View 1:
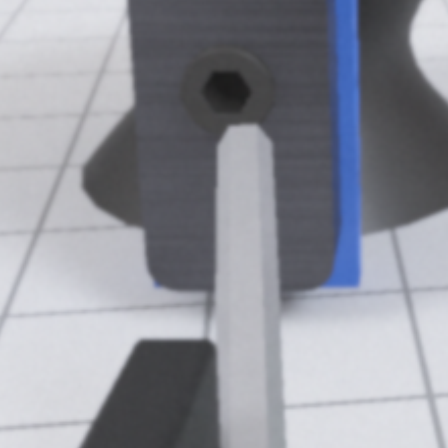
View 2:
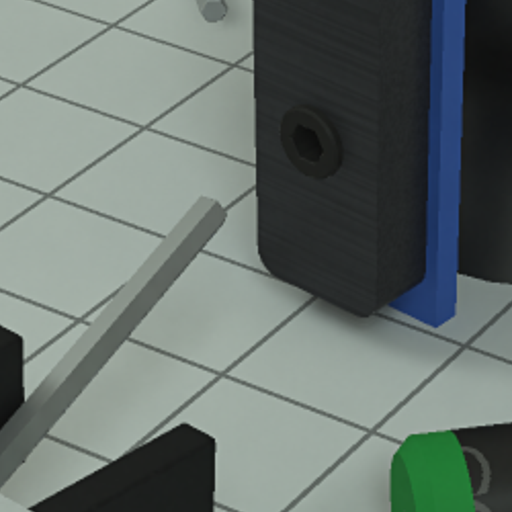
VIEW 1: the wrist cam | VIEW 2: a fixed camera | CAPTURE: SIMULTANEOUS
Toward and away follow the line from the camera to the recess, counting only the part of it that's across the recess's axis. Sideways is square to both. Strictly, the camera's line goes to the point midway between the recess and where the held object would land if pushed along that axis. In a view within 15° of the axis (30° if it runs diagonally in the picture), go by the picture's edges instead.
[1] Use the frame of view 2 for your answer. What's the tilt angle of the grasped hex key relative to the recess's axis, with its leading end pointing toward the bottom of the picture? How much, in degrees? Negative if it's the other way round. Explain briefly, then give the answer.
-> Leading end at [213, 208]
30 mm back along its center line: [81, 364]
If it were straight, that would be at [44, 305]
The difference has a component of 69.5 px toward the bottom of the picture
At about 8.23 px/mm, that's 69.5 / 8.23 = 8.4 mm
Its back end leans asin(8.4 / 30) = 16° that way, so its leading end points toward the top of the picture
Answer: -16
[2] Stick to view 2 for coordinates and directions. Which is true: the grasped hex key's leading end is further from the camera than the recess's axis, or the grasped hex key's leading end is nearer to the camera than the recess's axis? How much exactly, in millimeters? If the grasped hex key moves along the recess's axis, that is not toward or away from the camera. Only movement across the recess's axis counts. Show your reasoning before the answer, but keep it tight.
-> View 2: leading end at [213, 208], recess at [306, 144]
View 1: leading end at [244, 142], recess at [226, 93]
Let g be the gap along the axis, d the offset away from view 2's camera, and s the offset downward in view 2
s ≈ 1.2 mm
In view 2 it looks 14.6 mm out along the axis: 0.76 g + 0.65 d = 14.6
In view 1 it looks 3.3 mm out along the axis: 0.36 g + 0.88 d + 0.32 s = 3.3
Solving: g = 25.2 mm, d = -7.0 mm
Answer: 7.0 mm nearer
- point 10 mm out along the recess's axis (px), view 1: [210, 124]
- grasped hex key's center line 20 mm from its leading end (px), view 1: [247, 287]
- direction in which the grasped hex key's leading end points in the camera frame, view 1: [-0.15, -0.51, 0.85]
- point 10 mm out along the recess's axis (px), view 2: [257, 172]
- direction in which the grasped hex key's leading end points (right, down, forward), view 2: [0.49, -0.69, 0.53]
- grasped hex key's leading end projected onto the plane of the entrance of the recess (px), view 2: [340, 136]
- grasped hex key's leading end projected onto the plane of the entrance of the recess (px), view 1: [279, 62]
